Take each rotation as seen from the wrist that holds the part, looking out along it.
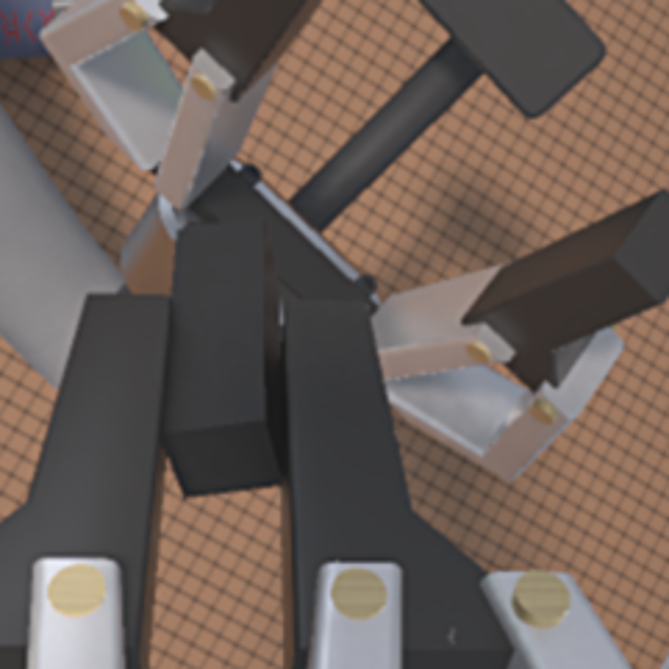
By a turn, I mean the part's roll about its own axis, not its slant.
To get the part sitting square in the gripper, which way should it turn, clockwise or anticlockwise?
clockwise
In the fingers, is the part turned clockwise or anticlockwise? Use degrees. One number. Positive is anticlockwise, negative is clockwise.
14
